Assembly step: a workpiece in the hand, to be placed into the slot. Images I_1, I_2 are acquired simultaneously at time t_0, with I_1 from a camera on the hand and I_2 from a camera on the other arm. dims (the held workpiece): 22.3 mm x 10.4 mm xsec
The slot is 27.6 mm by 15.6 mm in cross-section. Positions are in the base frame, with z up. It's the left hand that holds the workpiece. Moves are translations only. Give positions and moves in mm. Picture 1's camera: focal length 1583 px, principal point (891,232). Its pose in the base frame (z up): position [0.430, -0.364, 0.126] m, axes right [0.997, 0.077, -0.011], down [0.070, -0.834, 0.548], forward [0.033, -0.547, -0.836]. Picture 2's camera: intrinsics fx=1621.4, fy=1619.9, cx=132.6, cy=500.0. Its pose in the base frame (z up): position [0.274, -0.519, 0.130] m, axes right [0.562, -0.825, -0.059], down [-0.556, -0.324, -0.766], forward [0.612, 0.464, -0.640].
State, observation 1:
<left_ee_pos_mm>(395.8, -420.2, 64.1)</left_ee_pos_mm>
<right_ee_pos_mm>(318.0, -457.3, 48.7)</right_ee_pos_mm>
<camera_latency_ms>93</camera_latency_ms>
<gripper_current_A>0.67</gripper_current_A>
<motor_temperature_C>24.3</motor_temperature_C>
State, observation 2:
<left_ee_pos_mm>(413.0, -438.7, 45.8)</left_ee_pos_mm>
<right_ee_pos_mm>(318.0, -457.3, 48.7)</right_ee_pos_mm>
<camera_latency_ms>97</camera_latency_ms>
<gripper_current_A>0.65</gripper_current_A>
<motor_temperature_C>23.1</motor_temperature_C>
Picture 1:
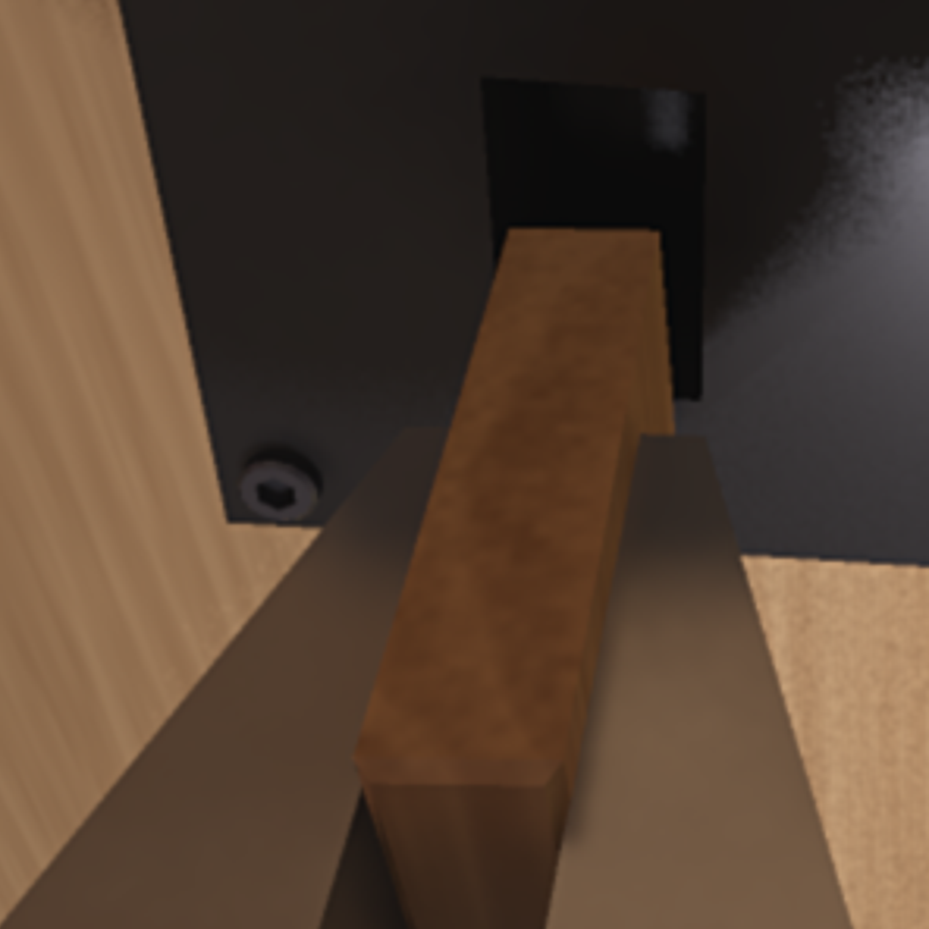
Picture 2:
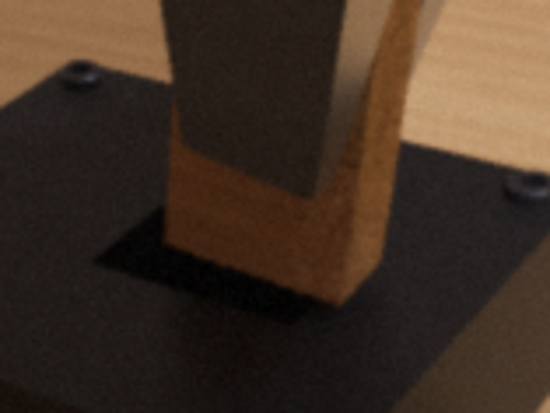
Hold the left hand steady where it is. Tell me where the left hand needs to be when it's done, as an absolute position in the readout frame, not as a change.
(413.0, -438.7, 45.8)

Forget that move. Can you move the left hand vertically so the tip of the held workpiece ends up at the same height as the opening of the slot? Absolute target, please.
(413.0, -438.7, 43.5)
